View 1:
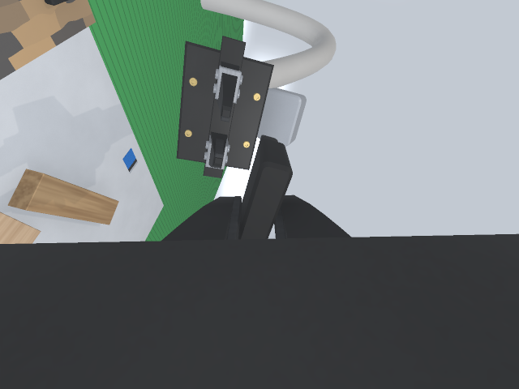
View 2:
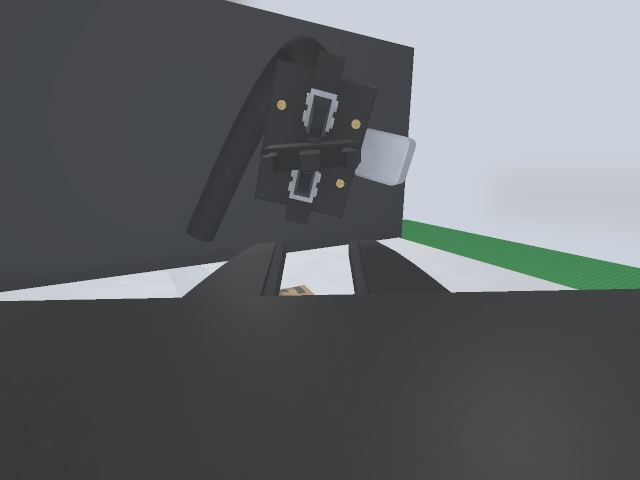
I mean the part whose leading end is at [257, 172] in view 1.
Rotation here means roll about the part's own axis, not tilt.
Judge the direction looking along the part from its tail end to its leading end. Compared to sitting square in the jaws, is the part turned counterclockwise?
no
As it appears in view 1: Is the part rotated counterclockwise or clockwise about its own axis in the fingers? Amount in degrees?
clockwise, 17.3°
